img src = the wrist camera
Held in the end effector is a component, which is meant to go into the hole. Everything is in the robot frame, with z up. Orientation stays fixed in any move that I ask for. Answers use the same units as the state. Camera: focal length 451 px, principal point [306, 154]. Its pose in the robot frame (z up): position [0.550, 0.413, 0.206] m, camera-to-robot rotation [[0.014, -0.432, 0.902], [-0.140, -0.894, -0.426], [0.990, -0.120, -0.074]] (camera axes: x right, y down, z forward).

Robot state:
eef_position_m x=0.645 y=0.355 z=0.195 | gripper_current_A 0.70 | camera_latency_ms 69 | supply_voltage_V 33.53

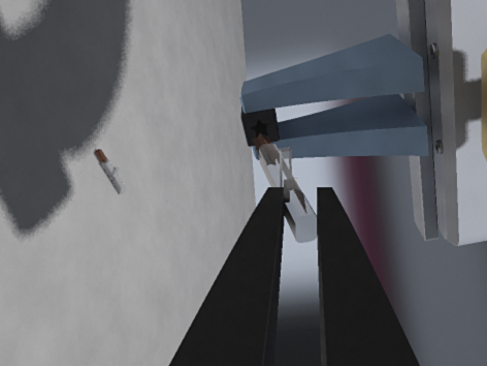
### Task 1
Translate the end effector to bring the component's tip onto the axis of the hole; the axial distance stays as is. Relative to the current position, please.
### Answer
x=0.000 y=0.000 z=0.000
